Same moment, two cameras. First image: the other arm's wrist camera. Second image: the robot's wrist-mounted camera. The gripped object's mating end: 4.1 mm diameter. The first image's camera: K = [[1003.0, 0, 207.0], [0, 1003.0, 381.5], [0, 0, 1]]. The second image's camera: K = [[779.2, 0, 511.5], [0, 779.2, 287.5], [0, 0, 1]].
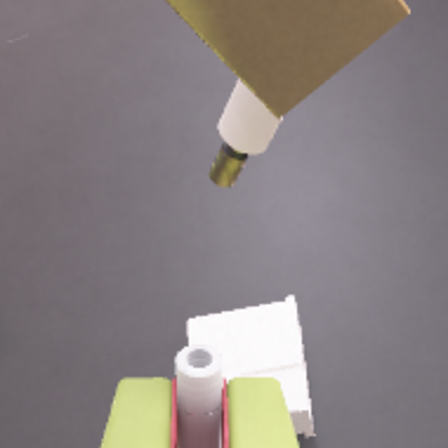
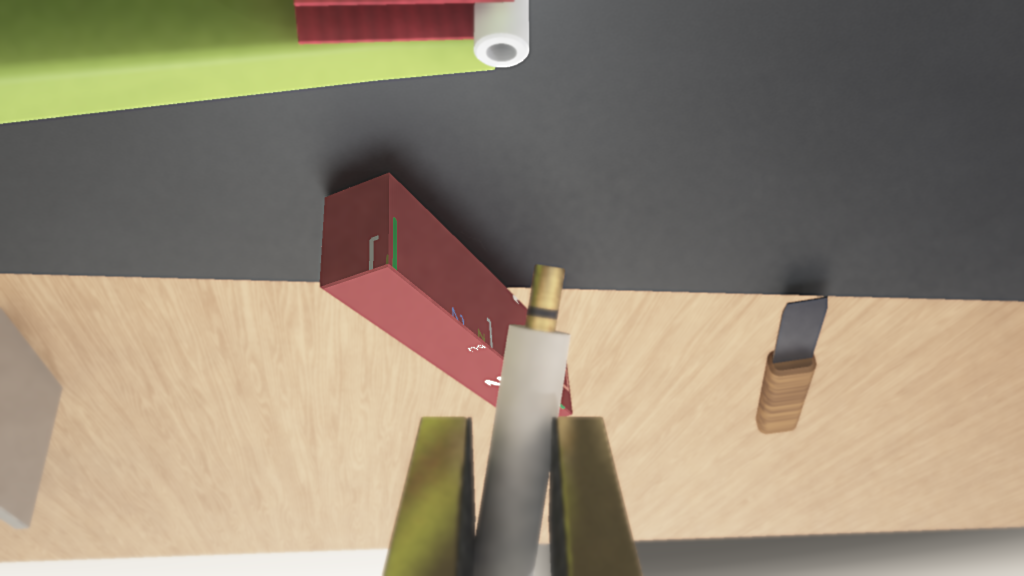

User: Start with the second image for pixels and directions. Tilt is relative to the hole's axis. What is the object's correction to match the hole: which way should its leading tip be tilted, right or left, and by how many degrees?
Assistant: Left, 9 degrees
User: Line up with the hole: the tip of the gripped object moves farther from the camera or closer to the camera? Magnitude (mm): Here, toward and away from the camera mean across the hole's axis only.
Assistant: Closer, 4.8 mm
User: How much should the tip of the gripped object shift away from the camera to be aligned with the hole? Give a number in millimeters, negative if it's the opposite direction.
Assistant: -4.8
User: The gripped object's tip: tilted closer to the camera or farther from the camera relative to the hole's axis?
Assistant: Closer
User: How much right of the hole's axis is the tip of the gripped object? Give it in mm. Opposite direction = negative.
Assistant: 6.4
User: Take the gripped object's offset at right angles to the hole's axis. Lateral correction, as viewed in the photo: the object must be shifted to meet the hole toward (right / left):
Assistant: Left
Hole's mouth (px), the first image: (199, 358)
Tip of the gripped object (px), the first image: (221, 178)
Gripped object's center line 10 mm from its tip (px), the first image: (247, 125)
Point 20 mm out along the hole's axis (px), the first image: (198, 262)
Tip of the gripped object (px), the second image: (549, 266)
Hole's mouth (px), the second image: (501, 52)
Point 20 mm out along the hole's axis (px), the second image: (500, 183)
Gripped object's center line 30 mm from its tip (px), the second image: (514, 489)
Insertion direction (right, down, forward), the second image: [0.00, -0.95, 0.31]
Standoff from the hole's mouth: 29.8 mm
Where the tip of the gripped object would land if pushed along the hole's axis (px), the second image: (546, 72)
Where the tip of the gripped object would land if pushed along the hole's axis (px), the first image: (219, 327)
